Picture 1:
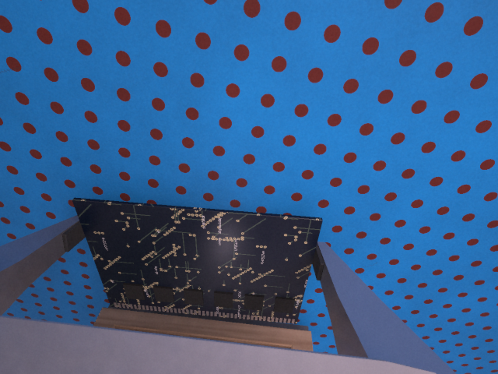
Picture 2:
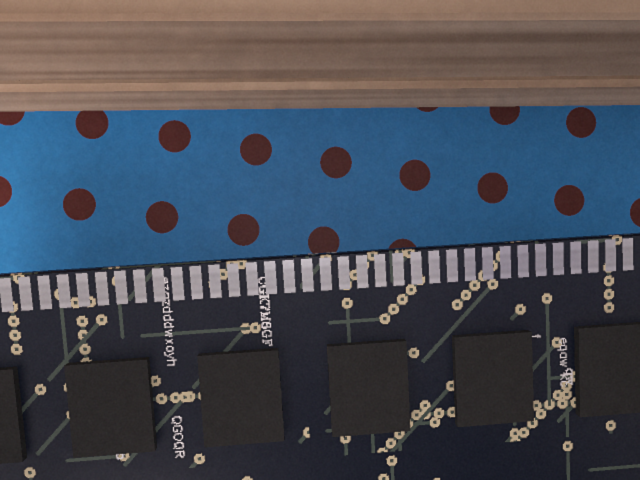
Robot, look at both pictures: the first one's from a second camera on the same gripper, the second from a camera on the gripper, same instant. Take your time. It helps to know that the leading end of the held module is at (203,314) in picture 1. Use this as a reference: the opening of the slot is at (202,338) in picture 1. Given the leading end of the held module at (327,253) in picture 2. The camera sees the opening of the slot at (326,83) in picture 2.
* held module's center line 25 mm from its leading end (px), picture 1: (201,281)
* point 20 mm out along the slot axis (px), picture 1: (201,319)
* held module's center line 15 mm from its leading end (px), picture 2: (335,385)
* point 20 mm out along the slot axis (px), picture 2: (330,278)
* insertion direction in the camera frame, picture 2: [-0.02, -1.00, -0.01]
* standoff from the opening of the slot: 17.4 mm
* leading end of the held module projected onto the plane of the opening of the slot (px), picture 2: (324,94)
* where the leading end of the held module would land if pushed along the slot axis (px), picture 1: (203,330)
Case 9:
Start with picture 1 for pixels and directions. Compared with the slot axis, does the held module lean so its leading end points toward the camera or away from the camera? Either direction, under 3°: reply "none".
toward
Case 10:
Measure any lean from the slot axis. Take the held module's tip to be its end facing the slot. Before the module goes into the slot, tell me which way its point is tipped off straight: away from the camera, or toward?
Toward
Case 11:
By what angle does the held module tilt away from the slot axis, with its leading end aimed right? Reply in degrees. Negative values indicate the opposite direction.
+1
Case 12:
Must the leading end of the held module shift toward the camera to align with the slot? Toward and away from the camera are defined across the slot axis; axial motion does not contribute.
yes
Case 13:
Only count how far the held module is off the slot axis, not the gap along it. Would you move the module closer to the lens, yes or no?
Yes
